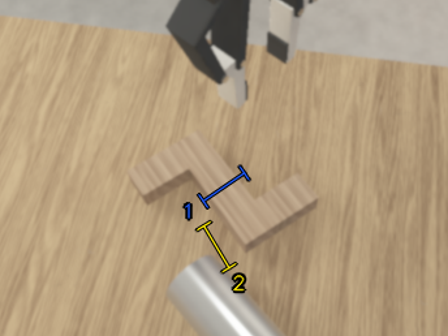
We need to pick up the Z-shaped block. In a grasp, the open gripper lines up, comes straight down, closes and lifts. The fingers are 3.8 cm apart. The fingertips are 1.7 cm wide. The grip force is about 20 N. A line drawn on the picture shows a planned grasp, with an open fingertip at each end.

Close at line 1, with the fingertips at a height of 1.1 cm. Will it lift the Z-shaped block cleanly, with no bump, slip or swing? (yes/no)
yes
